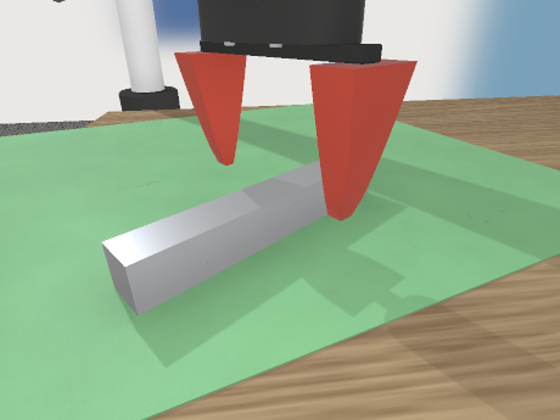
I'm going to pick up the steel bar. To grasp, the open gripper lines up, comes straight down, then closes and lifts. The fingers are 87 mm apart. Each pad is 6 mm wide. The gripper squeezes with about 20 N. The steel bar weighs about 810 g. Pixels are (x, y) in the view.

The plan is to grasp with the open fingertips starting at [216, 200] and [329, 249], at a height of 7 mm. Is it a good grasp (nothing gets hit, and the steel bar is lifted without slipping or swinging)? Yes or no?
Yes
